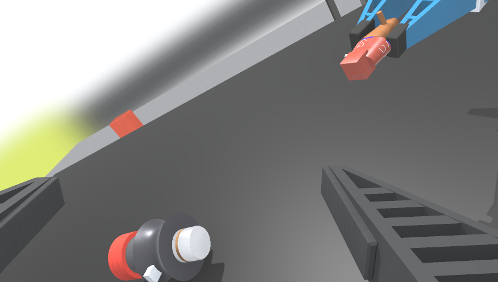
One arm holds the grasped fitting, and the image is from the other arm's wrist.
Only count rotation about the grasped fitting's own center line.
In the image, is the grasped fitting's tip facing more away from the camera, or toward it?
toward
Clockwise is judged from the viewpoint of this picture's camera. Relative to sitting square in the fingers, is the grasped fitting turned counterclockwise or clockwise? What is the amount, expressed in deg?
17.4 degrees counterclockwise
